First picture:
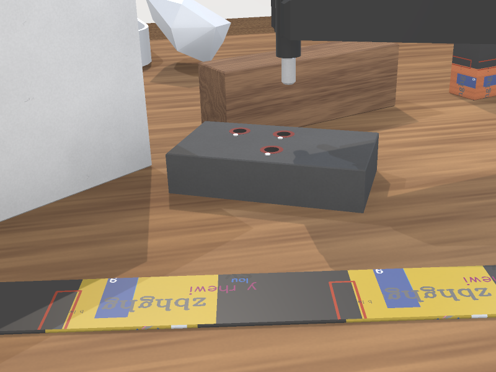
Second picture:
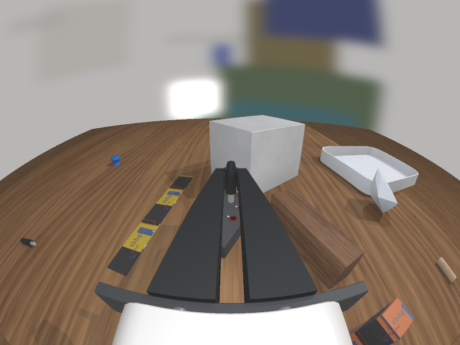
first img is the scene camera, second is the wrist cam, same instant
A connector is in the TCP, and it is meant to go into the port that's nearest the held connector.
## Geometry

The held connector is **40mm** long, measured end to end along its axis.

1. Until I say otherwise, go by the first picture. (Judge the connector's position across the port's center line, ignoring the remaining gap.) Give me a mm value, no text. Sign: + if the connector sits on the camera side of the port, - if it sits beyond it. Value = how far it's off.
2
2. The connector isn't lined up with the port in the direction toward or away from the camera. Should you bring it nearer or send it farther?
Farther
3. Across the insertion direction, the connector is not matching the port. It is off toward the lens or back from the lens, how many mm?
Toward the lens, 2 mm.
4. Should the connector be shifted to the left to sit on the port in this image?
Yes
